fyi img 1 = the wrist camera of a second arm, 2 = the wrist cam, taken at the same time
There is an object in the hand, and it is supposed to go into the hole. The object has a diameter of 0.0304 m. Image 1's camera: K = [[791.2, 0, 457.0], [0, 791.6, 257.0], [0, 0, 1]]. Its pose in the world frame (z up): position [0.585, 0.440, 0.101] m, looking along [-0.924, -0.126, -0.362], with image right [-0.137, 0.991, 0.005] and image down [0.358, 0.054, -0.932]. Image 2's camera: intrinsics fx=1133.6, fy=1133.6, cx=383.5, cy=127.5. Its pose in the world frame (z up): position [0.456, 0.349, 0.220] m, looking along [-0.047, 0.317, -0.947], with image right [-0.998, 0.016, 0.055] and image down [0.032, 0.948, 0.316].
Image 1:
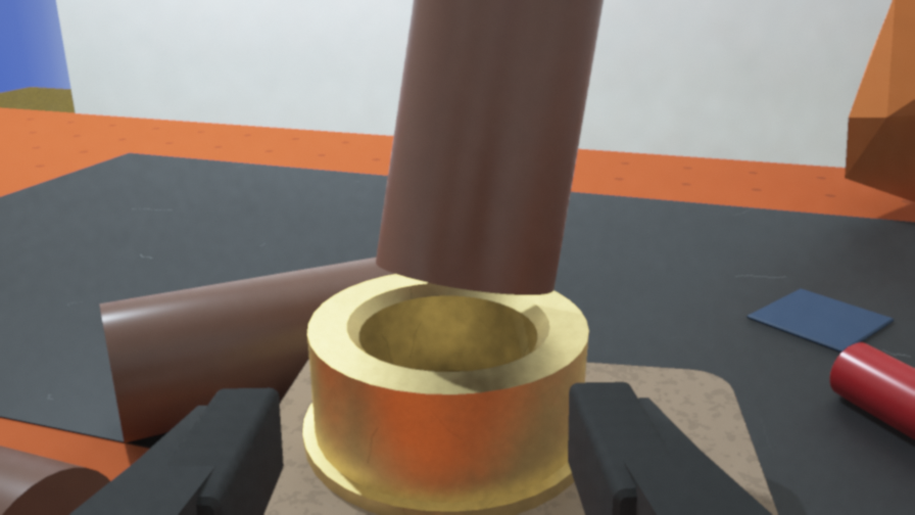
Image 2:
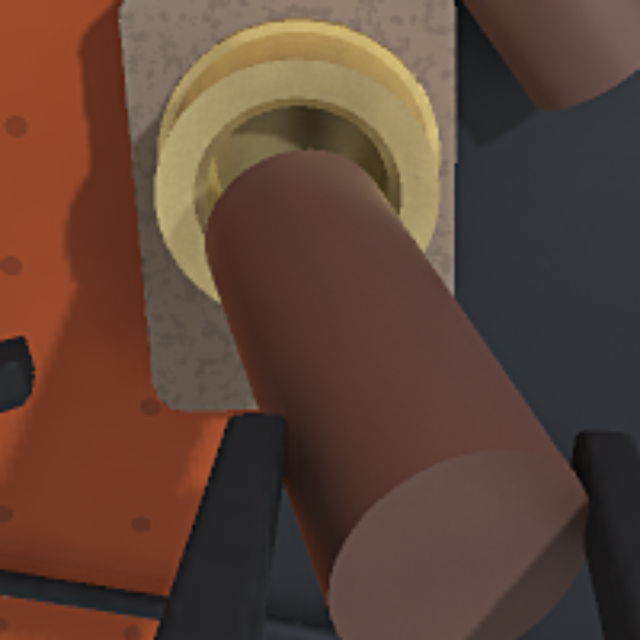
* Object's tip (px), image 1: [464, 274]
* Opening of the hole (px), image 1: [448, 321]
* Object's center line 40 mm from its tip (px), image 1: [502, 34]
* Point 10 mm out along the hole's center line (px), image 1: [448, 268]
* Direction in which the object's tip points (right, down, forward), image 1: [-0.15, 0.98, 0.12]
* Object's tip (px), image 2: [297, 234]
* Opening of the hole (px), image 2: [298, 197]
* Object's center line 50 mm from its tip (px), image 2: [395, 427]
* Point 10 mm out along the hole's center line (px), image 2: [297, 220]
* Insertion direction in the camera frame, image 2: [-0.05, -0.32, 0.95]
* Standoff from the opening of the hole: 9 mm
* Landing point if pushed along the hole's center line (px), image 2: [298, 212]
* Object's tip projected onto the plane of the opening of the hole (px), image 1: [464, 323]
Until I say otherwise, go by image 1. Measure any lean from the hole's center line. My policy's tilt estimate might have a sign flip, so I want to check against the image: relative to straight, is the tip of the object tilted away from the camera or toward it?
The tip is tilted toward the camera.
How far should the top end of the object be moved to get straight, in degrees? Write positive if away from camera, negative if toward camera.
-14°
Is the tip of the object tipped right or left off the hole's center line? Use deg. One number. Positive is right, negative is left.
-9
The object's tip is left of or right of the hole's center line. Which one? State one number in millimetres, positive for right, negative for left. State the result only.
3
